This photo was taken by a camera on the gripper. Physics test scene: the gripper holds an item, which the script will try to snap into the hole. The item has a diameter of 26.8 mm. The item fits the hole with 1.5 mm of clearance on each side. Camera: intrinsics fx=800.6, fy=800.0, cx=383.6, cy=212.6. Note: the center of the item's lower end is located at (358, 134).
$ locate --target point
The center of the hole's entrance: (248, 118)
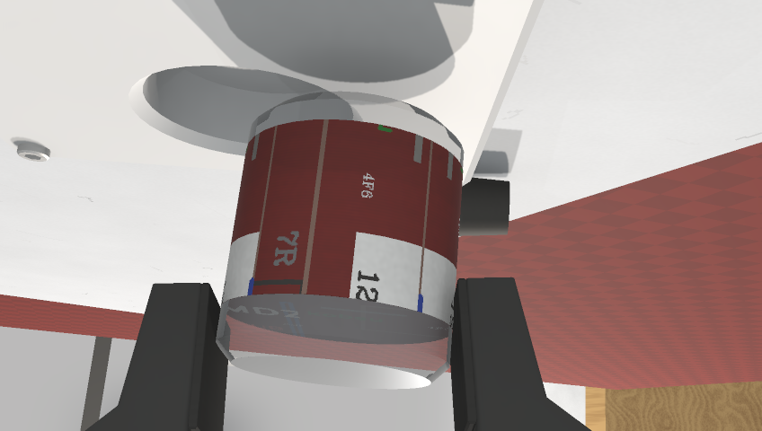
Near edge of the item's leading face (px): (369, 93)
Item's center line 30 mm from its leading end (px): (331, 373)
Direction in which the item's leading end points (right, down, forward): [0.09, -0.94, 0.32]
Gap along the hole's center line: 6.2 mm
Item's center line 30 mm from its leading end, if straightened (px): (338, 375)
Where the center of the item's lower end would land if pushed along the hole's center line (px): (362, 89)
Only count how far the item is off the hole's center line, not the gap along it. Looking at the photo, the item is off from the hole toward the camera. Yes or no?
Yes
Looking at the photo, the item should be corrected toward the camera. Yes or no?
No
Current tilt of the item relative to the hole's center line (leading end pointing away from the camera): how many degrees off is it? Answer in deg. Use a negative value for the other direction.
3
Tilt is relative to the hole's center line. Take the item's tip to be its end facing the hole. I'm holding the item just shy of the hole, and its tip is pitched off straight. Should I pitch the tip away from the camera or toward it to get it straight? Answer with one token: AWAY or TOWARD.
TOWARD
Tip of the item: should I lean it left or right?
Left.
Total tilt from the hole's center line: 3°
